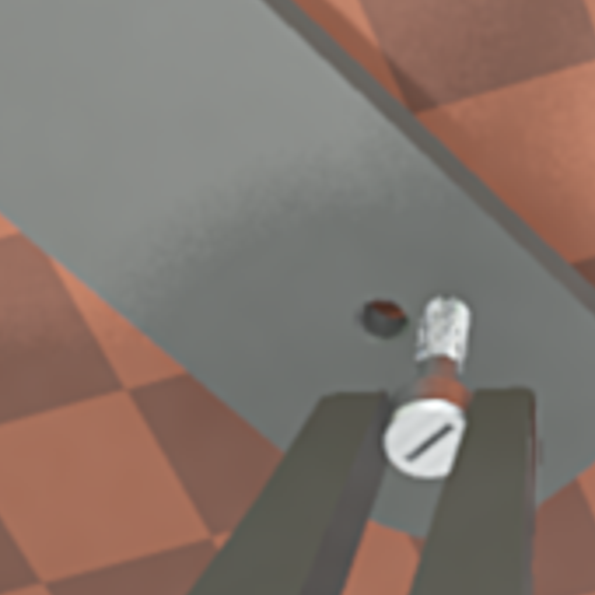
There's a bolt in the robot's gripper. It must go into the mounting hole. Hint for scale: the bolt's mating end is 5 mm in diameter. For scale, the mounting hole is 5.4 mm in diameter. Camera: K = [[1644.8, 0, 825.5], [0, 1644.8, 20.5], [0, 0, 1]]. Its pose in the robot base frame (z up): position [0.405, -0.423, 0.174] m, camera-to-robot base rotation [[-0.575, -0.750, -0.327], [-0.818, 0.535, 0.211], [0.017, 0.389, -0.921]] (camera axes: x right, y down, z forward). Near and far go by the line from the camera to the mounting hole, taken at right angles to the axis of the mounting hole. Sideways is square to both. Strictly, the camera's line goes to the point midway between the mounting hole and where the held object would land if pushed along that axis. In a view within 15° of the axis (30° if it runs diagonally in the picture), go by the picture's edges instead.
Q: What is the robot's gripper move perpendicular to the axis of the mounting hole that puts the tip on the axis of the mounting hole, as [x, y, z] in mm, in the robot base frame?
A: [2.8, 7.5, 0.0]
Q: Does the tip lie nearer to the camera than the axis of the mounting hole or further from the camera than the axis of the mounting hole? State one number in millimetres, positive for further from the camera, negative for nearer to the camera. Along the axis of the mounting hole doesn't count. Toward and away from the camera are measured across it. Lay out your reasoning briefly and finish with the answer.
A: Tip at (445, 315), mounting hole at (382, 321)
Gap along the axis ≈ 1.9 mm
Pushed straight in, it lands at (448, 305)
Its miss has a component of 36.2 px nearer to the camera
Scale that way ≈ 7.35 px/mm
Offset = 36.2 / 7.35 = 4.9 mm
Answer: -4.9
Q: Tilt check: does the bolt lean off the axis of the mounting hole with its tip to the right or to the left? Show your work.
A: Tip at (445, 315)
20 mm back along its center line: (430, 430)
If it were straight, that would be at (406, 423)
The difference has a component of 24.9 px to the right
At about 9.86 px/mm, that's 24.9 / 9.86 = 2.5 mm
Its back end leans asin(2.5 / 20) = 7° that way, so its tip points to the left
Answer: Left
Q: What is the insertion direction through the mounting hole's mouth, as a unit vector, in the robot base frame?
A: [0.00, 0.00, -1.00]
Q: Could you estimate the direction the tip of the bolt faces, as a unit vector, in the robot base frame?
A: [0.11, 0.07, -0.99]
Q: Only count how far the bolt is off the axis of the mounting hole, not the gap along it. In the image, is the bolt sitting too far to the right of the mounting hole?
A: Yes
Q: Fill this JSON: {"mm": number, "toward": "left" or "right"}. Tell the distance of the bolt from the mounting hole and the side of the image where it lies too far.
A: {"mm": 6.4, "toward": "right"}
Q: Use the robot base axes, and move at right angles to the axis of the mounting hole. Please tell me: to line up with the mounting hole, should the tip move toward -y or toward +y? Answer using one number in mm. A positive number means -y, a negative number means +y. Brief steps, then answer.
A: Move to the right ≈ -6.4 mm, along [-0.85, -0.53, 0.00]
Move further from the camera ≈ 4.9 mm, along [-0.53, 0.85, 0.00]
y: -6.4 × -0.53 + 4.9 × 0.85 = 7.6 mm
Answer: -7.6
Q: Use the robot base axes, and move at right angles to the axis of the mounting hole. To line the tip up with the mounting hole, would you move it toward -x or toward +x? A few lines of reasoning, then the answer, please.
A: Move to the right ≈ -6.4 mm, along [-0.85, -0.53, 0.00]
Move further from the camera ≈ 4.9 mm, along [-0.53, 0.85, 0.00]
x: -6.4 × -0.85 + 4.9 × -0.53 = 2.8 mm
Answer: +x
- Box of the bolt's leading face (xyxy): [423, 297, 466, 332]
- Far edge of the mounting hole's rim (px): (375, 340)
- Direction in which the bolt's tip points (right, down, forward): [-0.13, -0.43, 0.89]
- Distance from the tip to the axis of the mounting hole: 8.1 mm
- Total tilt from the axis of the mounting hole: 7°
